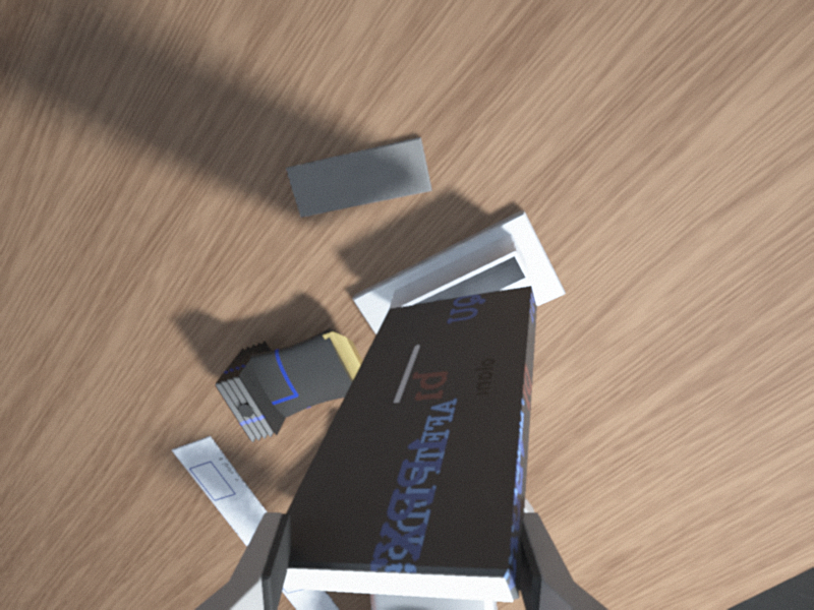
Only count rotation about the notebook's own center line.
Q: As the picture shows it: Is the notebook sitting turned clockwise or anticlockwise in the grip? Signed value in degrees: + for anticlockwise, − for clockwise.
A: 19.1

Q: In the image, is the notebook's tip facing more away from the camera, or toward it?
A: Away

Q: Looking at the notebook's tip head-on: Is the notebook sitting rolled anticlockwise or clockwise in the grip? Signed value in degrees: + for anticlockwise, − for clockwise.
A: -19.1
